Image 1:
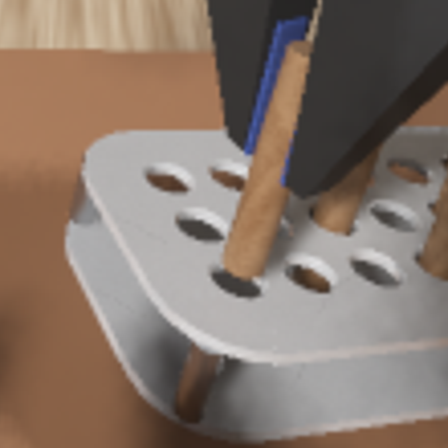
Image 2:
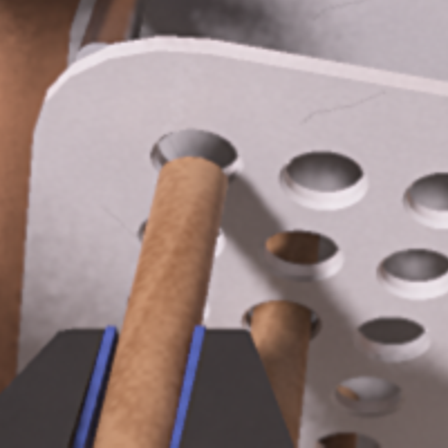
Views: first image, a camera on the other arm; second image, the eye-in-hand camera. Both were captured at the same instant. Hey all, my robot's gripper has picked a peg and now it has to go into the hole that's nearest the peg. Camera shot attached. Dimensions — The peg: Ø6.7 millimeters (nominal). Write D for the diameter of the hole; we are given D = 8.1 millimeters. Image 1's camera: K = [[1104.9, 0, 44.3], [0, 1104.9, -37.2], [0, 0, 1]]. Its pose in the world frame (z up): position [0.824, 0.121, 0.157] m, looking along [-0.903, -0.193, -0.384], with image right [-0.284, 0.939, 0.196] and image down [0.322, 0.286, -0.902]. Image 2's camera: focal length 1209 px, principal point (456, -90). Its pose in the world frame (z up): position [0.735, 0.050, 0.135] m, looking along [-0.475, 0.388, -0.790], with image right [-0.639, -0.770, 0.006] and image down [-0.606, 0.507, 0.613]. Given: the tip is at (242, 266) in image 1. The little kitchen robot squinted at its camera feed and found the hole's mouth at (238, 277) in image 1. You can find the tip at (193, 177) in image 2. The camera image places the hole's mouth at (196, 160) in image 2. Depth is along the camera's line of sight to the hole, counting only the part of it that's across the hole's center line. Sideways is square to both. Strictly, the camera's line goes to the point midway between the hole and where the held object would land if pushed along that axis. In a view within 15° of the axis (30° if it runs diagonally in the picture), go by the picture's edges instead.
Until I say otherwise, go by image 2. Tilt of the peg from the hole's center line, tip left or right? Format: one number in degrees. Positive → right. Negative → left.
-0.1
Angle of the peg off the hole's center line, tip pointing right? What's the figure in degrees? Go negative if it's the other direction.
-0.1
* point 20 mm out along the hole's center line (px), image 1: (275, 168)
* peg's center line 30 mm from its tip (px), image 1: (297, 96)
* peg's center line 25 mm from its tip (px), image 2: (143, 417)
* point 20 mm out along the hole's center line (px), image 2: (158, 340)
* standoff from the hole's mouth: 2.1 mm
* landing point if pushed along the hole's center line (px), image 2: (197, 160)
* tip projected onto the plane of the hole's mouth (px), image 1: (238, 277)
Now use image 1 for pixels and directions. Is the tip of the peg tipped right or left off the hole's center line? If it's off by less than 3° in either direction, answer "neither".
neither
